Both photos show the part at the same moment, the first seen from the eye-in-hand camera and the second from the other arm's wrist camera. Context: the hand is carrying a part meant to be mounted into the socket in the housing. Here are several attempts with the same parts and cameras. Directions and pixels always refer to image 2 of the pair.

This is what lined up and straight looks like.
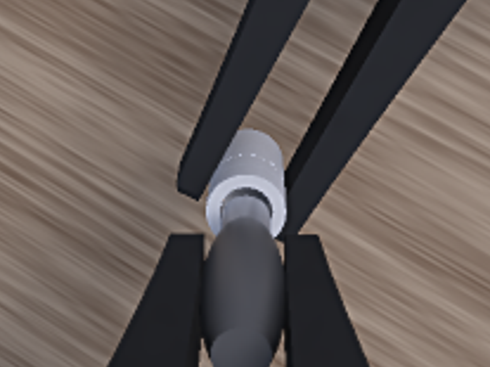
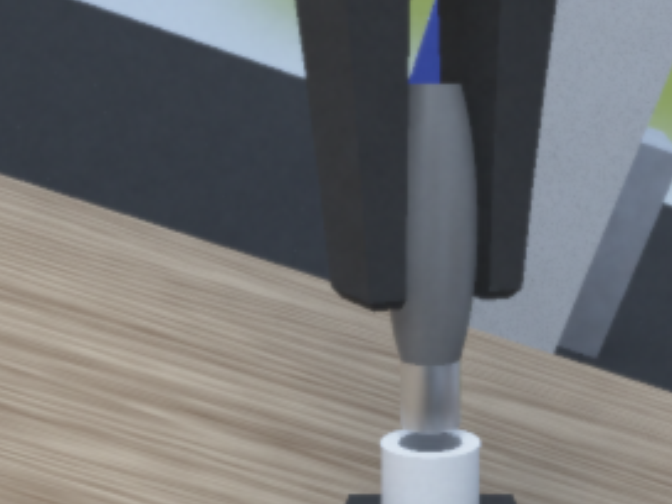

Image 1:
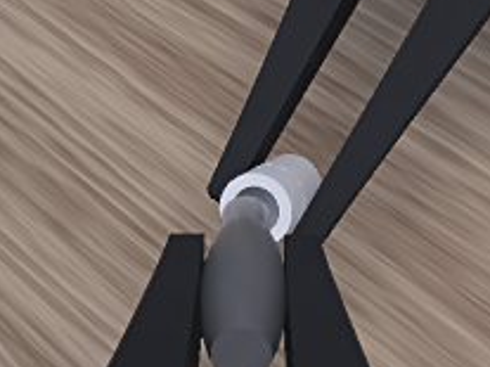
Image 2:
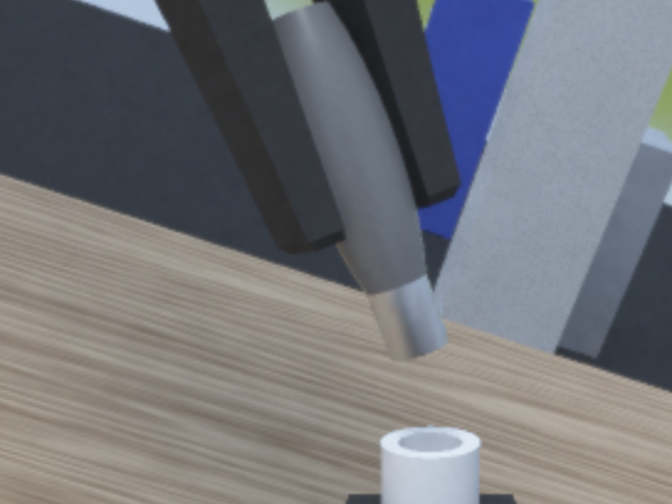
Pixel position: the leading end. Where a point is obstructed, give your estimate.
(420, 350)

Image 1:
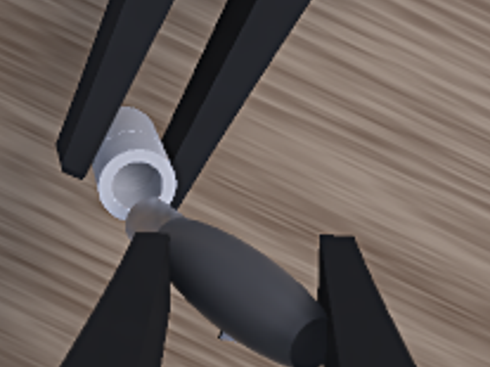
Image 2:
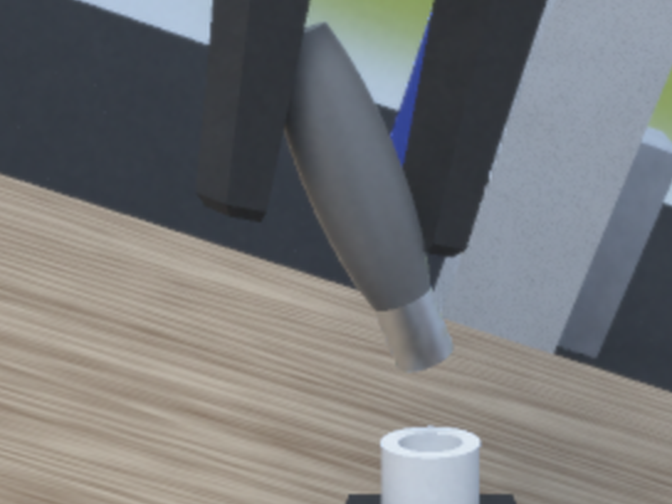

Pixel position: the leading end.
(425, 357)

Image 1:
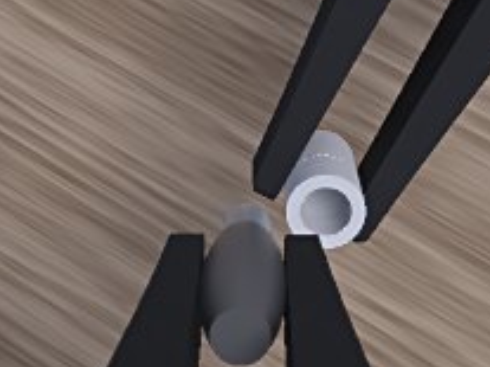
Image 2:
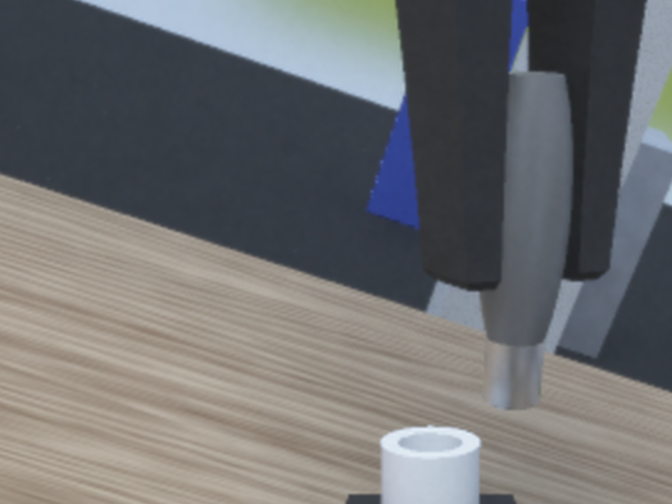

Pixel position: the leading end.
(510, 400)

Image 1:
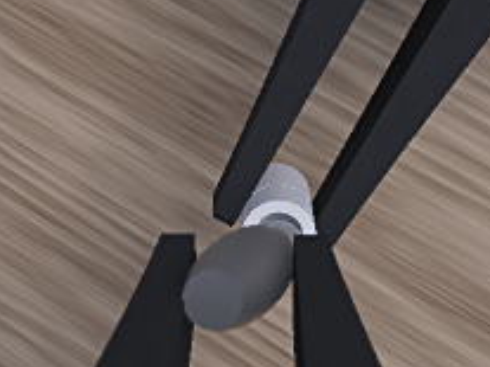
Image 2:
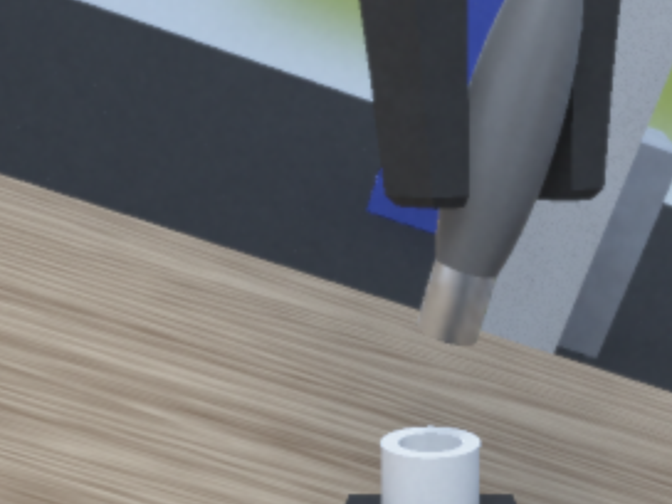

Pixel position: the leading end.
(446, 334)

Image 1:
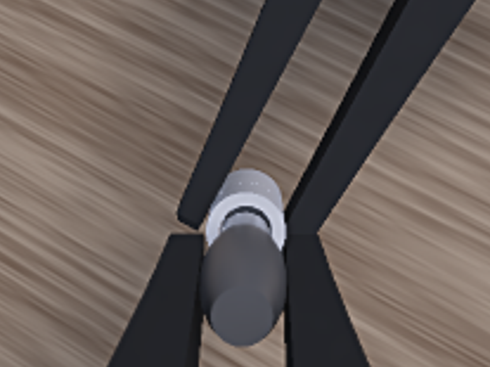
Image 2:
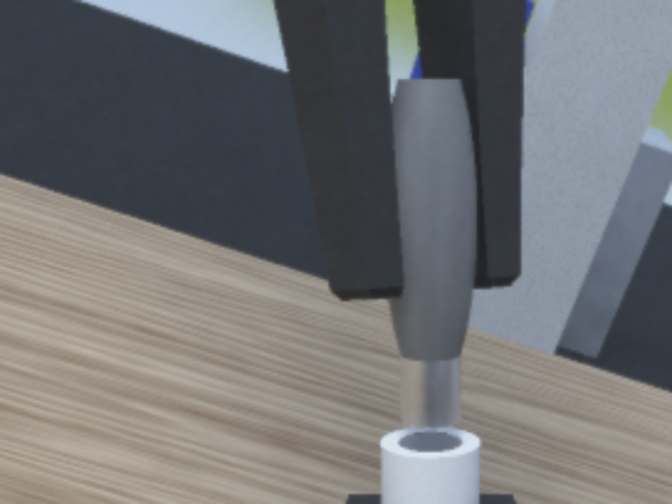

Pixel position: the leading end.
(430, 420)
